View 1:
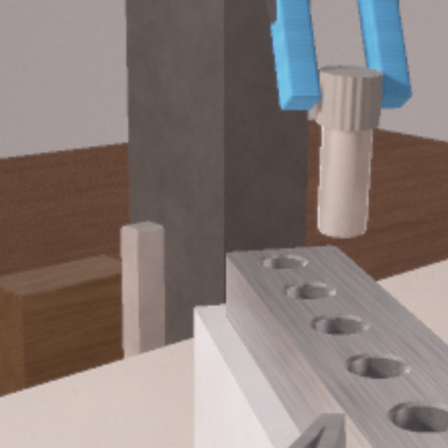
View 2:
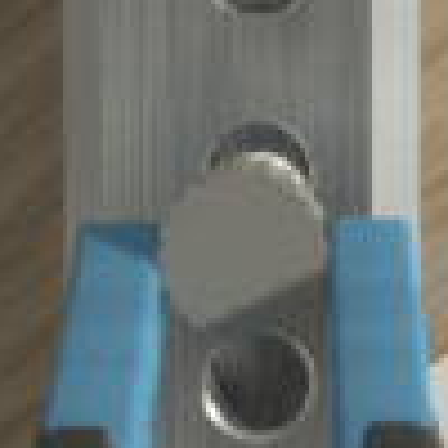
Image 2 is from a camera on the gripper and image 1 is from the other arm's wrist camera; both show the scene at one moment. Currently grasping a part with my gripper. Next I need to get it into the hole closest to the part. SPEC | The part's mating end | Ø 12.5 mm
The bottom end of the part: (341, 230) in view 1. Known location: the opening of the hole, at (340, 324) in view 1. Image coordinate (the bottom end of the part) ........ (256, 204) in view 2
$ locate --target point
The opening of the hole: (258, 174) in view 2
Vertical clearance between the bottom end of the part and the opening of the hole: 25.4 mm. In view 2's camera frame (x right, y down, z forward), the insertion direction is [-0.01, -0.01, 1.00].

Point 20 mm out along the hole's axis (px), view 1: (342, 250)
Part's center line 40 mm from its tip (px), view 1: (350, 74)
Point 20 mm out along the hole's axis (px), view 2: (254, 200)
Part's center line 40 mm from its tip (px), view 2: (242, 253)
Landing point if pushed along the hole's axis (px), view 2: (261, 170)
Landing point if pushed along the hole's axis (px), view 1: (338, 324)
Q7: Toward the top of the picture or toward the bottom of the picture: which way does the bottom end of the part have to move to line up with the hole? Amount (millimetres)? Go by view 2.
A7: Down, 0.5 mm
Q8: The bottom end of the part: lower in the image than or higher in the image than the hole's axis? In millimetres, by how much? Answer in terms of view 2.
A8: Higher, 0.5 mm
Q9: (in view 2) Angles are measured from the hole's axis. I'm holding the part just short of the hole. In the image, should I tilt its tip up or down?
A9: Up
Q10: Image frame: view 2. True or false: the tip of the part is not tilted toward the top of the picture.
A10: True
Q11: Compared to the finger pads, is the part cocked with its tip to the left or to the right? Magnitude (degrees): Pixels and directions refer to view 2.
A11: 0 degrees
